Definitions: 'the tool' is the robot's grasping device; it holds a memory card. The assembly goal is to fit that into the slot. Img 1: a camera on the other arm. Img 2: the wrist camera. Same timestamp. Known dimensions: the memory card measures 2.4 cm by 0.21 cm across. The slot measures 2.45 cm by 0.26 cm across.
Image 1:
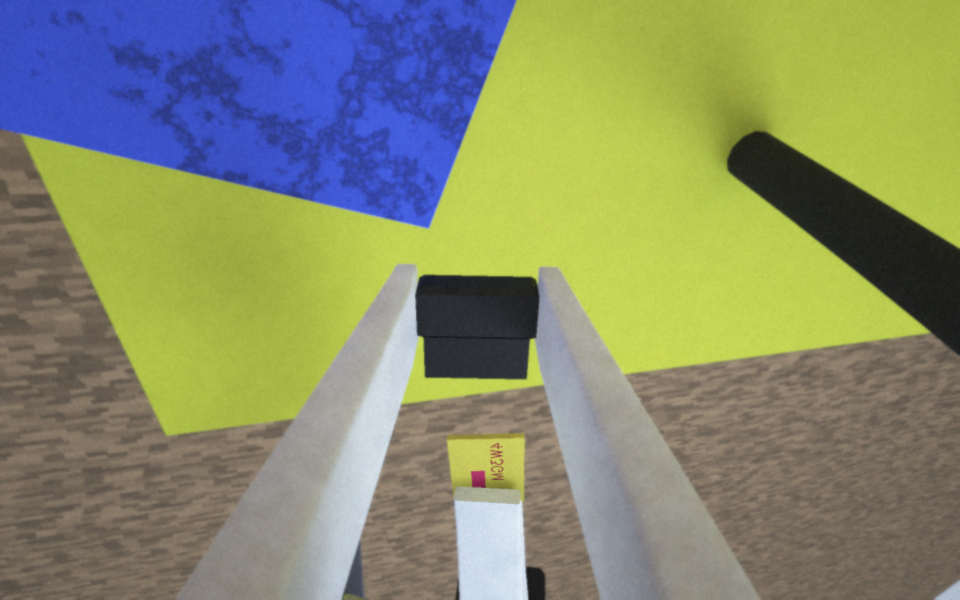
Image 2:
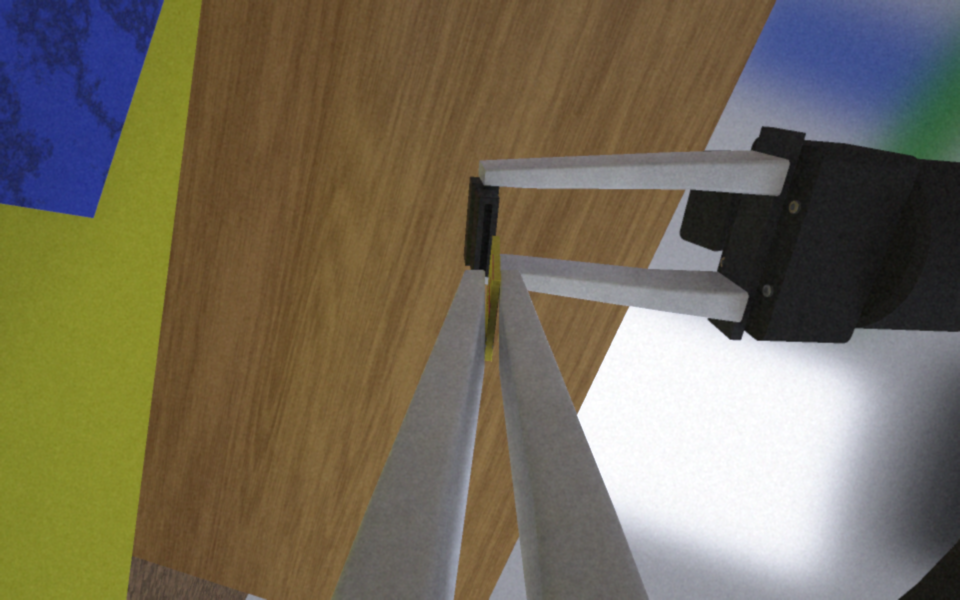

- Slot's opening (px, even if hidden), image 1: (476, 372)
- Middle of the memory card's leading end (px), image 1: (485, 436)
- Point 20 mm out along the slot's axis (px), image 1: (475, 424)
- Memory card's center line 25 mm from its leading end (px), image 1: (488, 487)
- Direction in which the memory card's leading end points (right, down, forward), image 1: [-0.04, -0.83, -0.56]
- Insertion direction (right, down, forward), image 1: [0.02, -0.88, -0.48]
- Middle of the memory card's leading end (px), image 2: (492, 272)
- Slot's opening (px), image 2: (485, 238)
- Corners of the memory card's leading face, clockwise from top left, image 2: (492, 235), (499, 236), (492, 306), (485, 306)
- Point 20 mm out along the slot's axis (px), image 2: (491, 257)
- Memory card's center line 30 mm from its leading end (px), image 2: (492, 318)
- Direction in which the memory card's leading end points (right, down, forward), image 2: [0.02, -0.45, 0.89]
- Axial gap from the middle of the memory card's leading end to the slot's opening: 24 mm
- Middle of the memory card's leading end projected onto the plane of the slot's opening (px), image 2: (485, 247)
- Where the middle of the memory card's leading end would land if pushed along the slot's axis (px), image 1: (487, 372)
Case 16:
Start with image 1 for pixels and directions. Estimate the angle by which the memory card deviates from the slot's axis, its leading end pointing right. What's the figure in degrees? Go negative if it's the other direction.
-3
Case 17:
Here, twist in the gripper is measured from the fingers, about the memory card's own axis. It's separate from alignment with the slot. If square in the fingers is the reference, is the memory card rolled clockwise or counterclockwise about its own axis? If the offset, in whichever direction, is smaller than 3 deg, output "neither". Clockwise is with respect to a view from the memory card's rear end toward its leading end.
Clockwise
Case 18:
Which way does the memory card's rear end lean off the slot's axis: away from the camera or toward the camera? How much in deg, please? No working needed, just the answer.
Away, 6 deg
